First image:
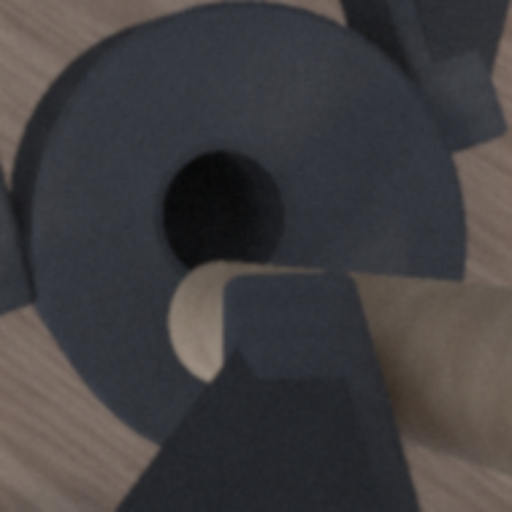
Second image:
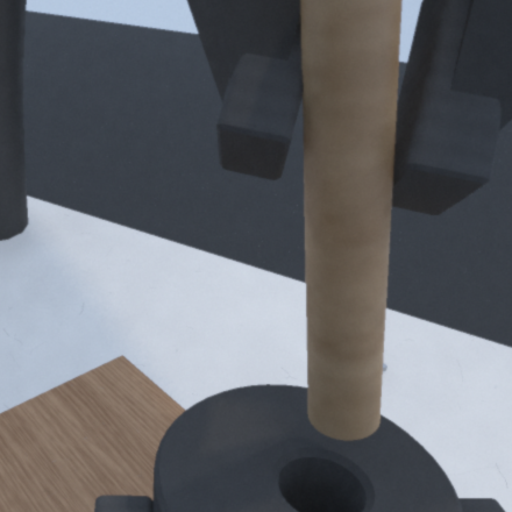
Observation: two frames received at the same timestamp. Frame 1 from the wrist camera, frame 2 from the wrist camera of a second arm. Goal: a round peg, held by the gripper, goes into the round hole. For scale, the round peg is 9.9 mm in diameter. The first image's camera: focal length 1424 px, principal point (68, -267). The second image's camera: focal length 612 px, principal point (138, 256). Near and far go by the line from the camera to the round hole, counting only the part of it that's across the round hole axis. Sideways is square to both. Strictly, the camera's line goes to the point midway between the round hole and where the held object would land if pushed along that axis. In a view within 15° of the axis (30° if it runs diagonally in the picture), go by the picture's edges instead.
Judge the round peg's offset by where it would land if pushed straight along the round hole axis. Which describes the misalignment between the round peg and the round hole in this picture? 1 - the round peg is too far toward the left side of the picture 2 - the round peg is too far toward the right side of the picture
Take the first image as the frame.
1
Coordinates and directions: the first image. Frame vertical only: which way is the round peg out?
Toward the bottom
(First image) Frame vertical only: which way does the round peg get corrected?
Toward the top
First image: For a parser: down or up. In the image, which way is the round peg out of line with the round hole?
down
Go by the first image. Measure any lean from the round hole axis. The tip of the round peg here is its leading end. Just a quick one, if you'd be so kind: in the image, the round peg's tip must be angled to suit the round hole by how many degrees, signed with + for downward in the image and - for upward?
-4.0°
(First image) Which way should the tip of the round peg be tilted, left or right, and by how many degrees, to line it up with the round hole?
Right, 7.9 degrees
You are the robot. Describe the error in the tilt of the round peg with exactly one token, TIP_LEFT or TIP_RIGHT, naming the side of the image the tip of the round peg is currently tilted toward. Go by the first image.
TIP_LEFT
